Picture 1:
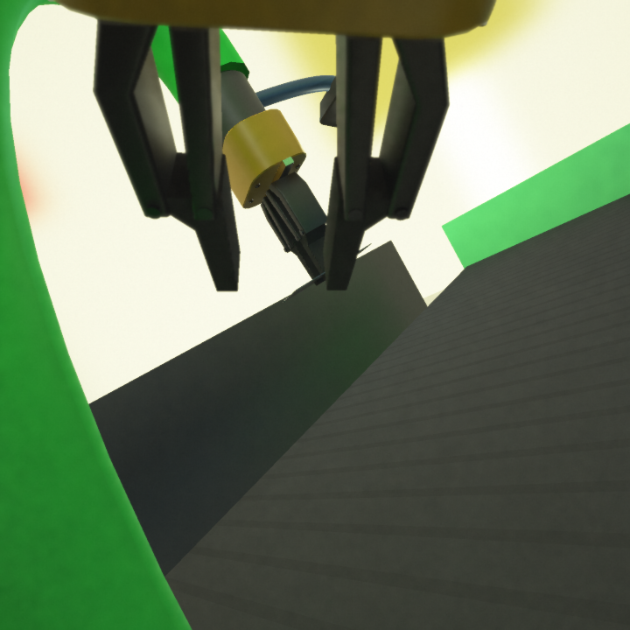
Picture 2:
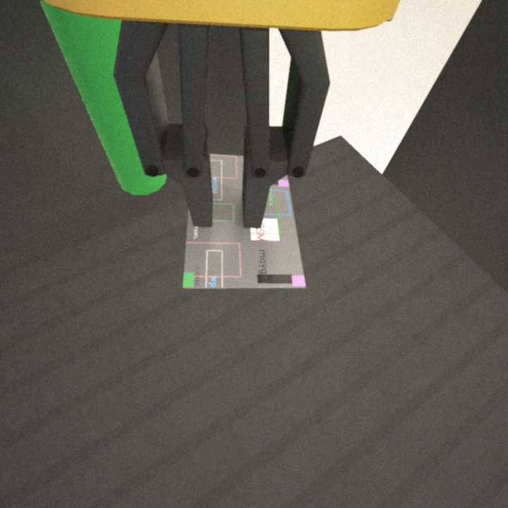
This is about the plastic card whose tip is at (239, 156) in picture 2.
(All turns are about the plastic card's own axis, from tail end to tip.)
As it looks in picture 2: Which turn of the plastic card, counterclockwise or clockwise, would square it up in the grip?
counterclockwise
